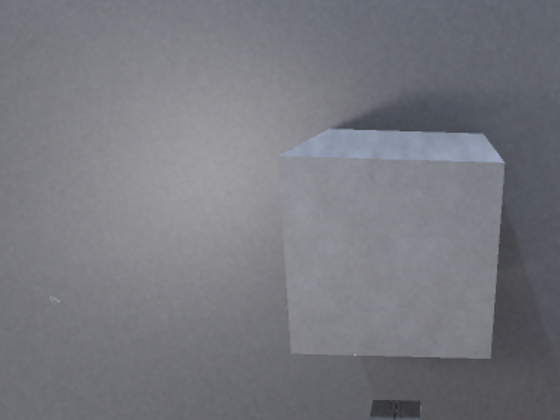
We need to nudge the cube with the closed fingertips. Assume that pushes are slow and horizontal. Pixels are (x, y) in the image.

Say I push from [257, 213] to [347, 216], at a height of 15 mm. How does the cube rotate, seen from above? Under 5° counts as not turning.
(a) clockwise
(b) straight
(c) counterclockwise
b
